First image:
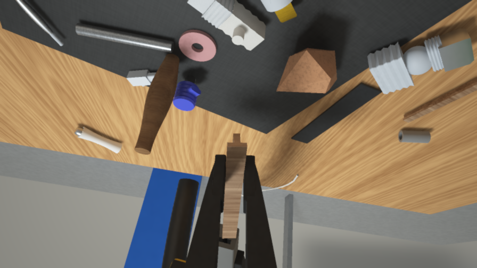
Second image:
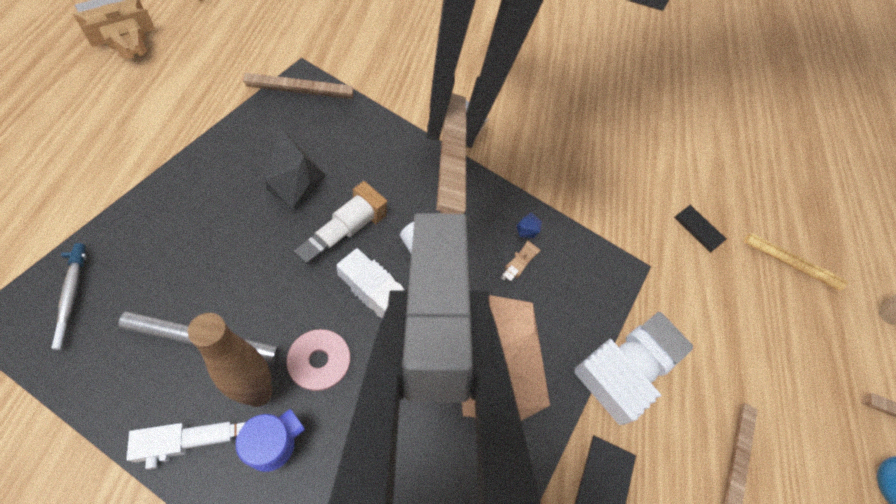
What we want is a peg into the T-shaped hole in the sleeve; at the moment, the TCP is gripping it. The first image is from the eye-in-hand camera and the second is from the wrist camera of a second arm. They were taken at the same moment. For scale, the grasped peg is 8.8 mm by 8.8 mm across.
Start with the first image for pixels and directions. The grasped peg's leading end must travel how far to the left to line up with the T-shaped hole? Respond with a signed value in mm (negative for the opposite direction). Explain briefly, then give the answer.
Tip at [229, 232], T-shaped hole at [225, 236]
Gap along the axis ≈ 7.7 mm
Pushed straight in, it lands at [228, 237]
Its miss has a component of 3.4 px to the right
Scale that way ≈ 1.47 px/mm
Offset = 3.4 / 1.47 = 2.3 mm
Final answer: 2.3
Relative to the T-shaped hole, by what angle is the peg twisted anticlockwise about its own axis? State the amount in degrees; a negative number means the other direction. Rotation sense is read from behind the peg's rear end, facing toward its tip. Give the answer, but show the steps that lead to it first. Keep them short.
Across its tip, its midline runs from [222, 232] to [235, 232]
Matched to the T-shaped hole, that would run from [222, 230] to [235, 233]
So it's rolled about 17° anticlockwise
Final answer: 17
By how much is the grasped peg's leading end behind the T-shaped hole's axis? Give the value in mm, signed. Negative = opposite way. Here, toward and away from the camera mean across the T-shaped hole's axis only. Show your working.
The first image: tip at [229, 232], T-shaped hole at [225, 236]
The second image: tip at [448, 217], T-shaped hole at [440, 233]
Let g be the gap along the axis, d the offset away from the first image's camera, and s the offset to the right in the first image
s ≈ 2.3 mm
In the first image it looks 2.5 mm out along the axis: 0.45 g + 0.89 d - 0.01 s = 2.5
In the second image it looks 5.3 mm out along the axis: 0.65 g - 0.73 d - 0.2 s = 5.3
Solving: g = 7.7 mm, d = -1.0 mm
Final answer: -1.0
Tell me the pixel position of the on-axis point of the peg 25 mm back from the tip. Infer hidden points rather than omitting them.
[230, 211]
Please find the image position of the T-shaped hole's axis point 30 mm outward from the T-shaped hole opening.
[225, 212]
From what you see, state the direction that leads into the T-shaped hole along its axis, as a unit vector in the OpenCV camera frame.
[-0.04, 0.74, 0.67]
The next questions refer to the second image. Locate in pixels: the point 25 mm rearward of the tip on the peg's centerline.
[450, 175]
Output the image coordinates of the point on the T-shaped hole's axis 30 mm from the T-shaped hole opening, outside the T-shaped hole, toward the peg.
[441, 179]
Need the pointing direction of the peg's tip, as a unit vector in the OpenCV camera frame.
[-0.02, 0.67, -0.74]
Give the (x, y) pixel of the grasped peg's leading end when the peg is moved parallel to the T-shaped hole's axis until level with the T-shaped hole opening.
[448, 232]
